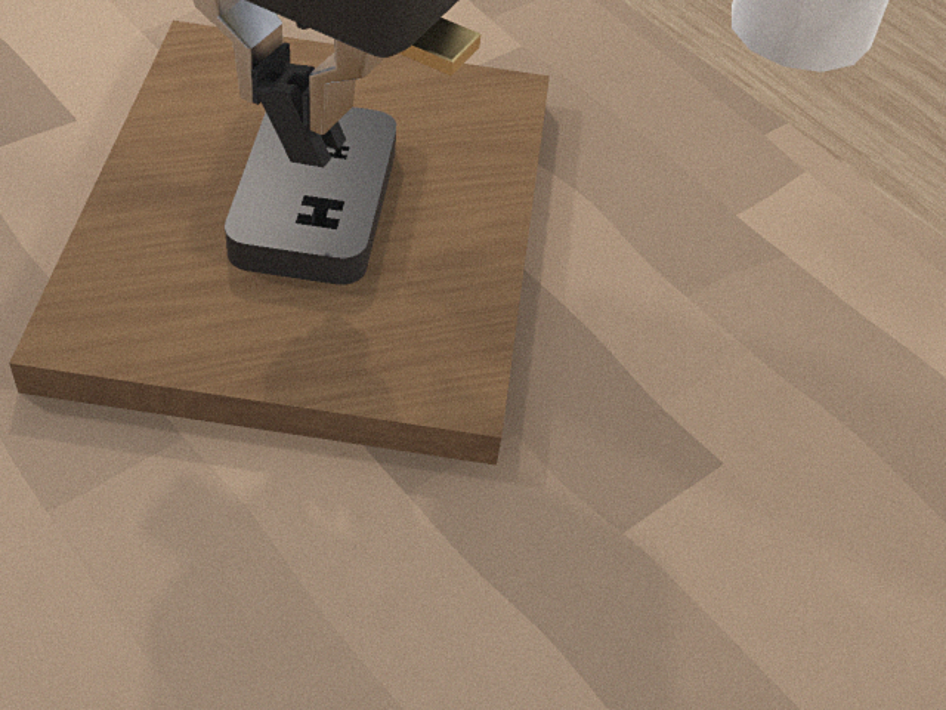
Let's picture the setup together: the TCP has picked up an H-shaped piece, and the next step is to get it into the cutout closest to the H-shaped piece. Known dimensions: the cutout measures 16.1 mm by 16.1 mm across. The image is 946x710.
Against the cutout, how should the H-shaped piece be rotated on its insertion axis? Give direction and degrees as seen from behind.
Anticlockwise 23°
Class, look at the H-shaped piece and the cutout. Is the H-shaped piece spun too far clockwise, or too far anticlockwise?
clockwise
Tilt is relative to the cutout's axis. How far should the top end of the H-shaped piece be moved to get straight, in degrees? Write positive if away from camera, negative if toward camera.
-4°
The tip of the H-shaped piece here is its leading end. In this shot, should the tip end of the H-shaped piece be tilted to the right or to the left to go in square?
It should be tilted to the left.
